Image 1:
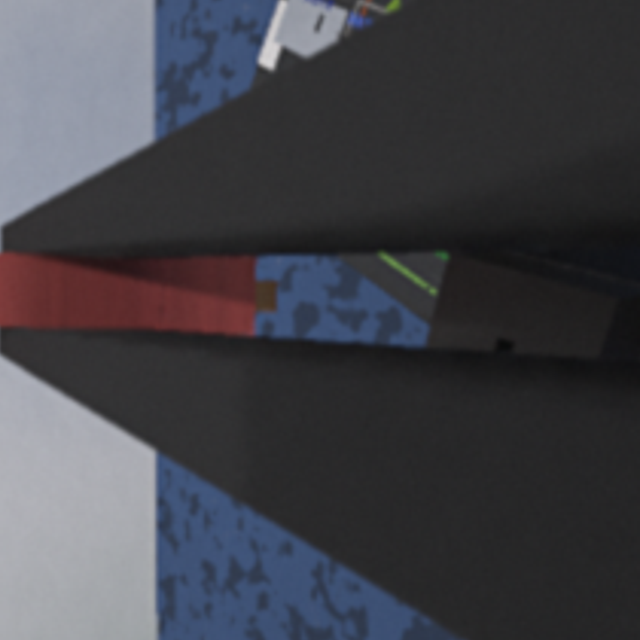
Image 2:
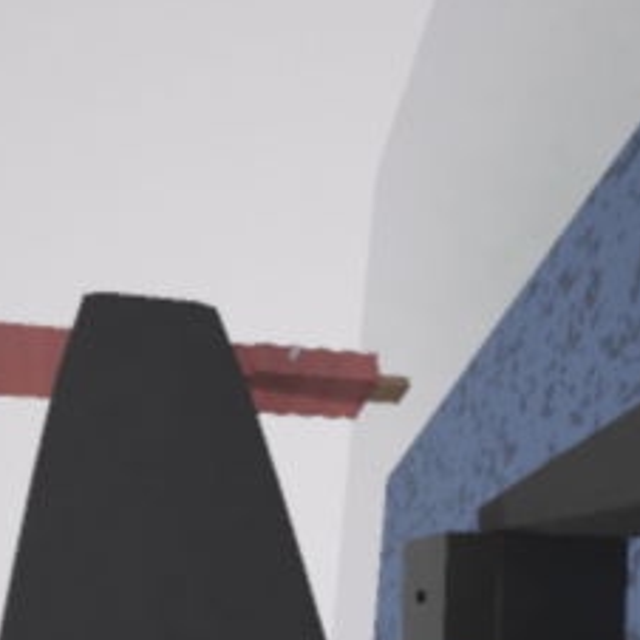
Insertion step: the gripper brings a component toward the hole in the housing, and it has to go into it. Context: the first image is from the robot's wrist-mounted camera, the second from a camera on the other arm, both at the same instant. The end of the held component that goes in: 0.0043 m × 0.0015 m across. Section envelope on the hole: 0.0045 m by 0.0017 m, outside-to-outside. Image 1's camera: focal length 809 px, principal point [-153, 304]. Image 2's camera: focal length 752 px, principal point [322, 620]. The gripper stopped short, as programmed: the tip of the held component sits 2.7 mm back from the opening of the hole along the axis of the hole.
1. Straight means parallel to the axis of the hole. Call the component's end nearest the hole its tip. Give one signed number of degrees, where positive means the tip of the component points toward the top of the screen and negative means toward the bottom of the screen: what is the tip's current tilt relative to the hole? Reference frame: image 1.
-6
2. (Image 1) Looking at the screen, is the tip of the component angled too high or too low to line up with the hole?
Too low
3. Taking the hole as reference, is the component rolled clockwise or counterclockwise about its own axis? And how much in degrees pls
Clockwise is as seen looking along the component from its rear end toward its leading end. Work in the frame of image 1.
17 degrees counterclockwise
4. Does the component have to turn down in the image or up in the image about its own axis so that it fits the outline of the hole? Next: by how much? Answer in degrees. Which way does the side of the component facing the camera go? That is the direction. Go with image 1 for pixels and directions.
17 degrees down
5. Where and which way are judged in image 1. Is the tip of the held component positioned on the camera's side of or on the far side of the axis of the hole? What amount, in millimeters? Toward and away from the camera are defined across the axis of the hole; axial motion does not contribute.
25 mm to the far side
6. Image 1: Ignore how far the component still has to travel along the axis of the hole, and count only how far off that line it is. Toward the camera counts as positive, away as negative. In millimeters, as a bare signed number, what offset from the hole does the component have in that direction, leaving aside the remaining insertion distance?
-25
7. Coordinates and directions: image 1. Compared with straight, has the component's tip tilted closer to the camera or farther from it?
Farther from the camera.
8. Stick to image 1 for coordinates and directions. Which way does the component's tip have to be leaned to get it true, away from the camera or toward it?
Toward
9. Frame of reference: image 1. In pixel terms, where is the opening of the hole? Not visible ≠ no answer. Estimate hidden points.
[500, 359]
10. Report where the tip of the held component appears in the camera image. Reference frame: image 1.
[272, 296]
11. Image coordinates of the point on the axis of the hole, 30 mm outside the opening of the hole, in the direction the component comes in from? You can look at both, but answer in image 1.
[270, 398]
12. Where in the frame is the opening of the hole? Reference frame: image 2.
[421, 596]
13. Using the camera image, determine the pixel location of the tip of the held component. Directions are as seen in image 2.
[403, 390]
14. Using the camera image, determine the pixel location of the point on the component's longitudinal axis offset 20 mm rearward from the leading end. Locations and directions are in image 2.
[253, 379]
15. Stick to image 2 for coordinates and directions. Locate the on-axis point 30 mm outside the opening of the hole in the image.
[187, 591]
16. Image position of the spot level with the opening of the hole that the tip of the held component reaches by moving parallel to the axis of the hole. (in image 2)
[423, 392]
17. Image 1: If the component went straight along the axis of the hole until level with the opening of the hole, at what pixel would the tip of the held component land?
[288, 294]
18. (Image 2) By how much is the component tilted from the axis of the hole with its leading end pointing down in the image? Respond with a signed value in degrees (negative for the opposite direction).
-1
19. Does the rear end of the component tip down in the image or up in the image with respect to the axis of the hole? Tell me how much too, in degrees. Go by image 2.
1 degree down
